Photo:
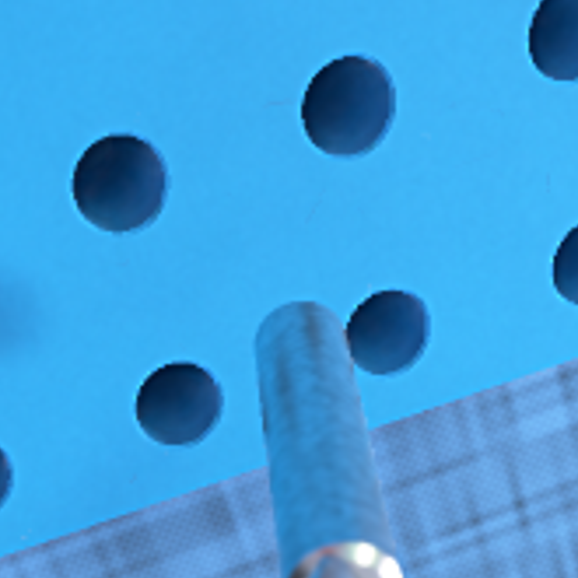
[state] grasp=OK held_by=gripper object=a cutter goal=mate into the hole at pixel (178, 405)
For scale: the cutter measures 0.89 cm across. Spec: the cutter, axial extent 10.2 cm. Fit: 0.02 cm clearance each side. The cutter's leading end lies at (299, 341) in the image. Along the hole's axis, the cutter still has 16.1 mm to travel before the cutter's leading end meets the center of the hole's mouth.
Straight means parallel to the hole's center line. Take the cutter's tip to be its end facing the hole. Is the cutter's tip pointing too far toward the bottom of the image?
No
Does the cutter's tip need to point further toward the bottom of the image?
Yes
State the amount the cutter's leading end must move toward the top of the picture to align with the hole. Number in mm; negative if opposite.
-12
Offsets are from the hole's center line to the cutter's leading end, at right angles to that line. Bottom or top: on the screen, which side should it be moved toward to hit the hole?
bottom
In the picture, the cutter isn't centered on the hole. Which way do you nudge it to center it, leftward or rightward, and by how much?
Leftward, 8 mm
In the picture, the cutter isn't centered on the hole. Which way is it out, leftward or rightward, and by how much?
Rightward, 8 mm
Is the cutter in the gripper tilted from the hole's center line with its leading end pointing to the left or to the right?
Right
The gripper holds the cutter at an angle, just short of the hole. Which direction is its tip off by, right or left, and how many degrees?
Right, 13 degrees
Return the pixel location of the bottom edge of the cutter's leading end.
(297, 375)
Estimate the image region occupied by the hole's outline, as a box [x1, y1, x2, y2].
[136, 363, 219, 446]
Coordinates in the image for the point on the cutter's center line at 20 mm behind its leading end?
(316, 438)
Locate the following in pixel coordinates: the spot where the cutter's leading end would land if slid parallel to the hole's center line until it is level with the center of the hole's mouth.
(253, 291)
